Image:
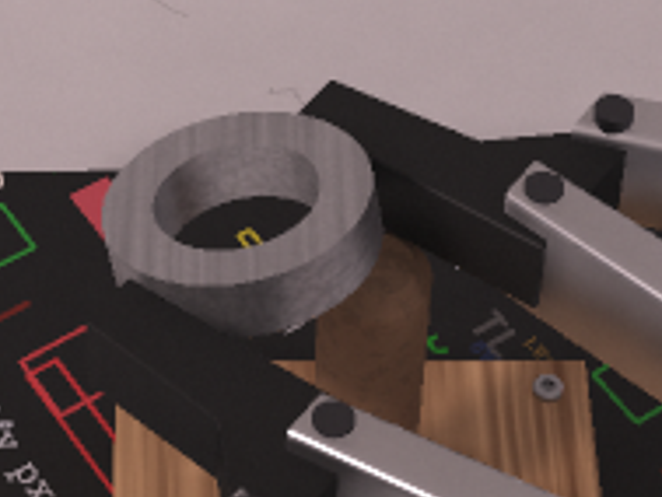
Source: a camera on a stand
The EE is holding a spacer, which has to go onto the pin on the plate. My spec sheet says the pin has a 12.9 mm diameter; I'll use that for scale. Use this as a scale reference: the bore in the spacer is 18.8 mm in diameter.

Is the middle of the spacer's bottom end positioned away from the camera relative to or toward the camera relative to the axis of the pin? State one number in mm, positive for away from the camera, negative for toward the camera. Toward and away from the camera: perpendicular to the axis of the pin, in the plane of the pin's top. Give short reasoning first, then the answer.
Lower end at x=248, y=249, pin at x=375, y=264
Gap along the axis ≈ 4.9 mm
Pushed straight on, it lands at x=248, y=275
Its miss has a component of 16.8 px toward the camera
Scale that way ≈ 7.18 px/mm
Offset = 16.8 / 7.18 = 2.3 mm
=> -2.3

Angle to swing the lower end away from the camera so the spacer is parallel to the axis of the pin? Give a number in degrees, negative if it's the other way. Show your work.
If it were straight, the spacer would be seen about 37° from end-on
It's seen about 52° from end-on
Its top leans 52 - 37 = 15° away from the camera, so its lower end points toward the camera
=> 15

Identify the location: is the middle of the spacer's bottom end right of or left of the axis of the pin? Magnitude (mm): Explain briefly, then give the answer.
Lower end at x=248, y=249, pin at x=375, y=264
Gap along the axis ≈ 4.9 mm
Pushed straight on, it lands at x=248, y=275
Its miss has a component of 127.3 px left
Scale that way ≈ 8.87 px/mm
Offset = 127.3 / 8.87 = 14.4 mm
=> 14.4 mm left

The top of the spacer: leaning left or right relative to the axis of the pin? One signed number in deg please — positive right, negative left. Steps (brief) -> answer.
Lower end at x=248, y=249
10 mm back along its center line: x=232, y=179
If it were straight, that would be at x=248, y=194
The difference has a component of 17.3 px left
At about 9.12 px/mm, that's 17.3 / 9.12 = 1.9 mm
Its top leans asin(1.9 / 10) = 11° that way, so its lower end points right
=> -11
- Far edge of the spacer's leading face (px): x=259, y=164
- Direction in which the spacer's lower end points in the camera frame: [0.21, 0.83, 0.51]
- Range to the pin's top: 33.3 cm
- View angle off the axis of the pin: 36 degrees
